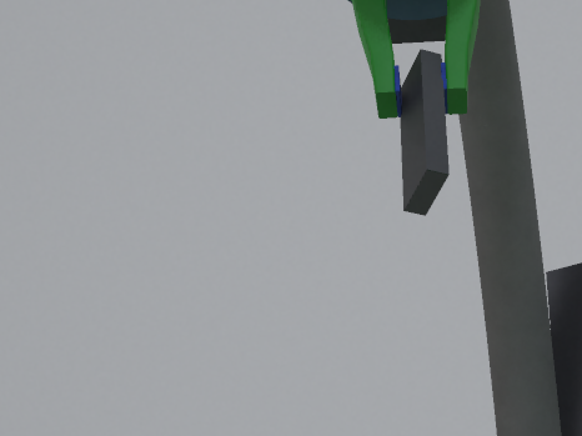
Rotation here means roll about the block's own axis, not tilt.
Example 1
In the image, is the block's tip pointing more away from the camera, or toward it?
Toward
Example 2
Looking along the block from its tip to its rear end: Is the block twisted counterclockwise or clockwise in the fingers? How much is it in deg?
Clockwise, 23 degrees
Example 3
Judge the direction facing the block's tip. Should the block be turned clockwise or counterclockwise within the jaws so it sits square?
Counterclockwise
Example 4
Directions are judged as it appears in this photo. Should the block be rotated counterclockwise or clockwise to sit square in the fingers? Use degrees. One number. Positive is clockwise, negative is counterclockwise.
-23
